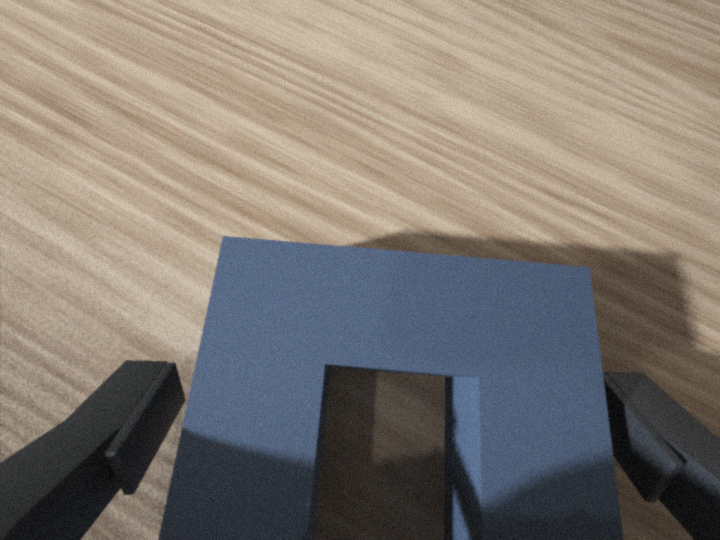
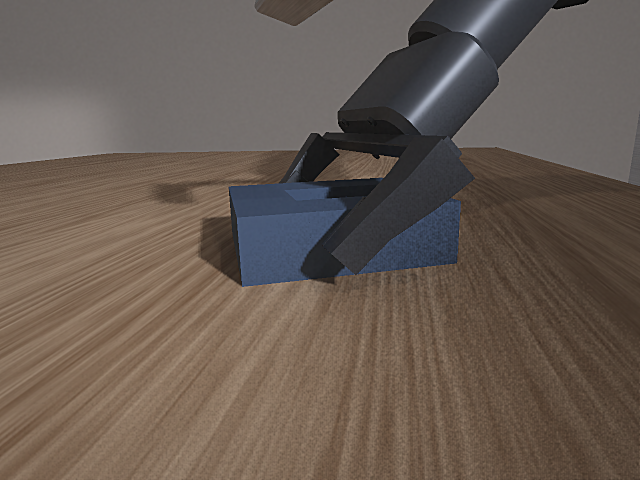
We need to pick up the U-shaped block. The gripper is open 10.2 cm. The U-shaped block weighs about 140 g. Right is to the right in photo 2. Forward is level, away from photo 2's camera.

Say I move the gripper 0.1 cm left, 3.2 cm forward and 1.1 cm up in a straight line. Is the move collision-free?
No
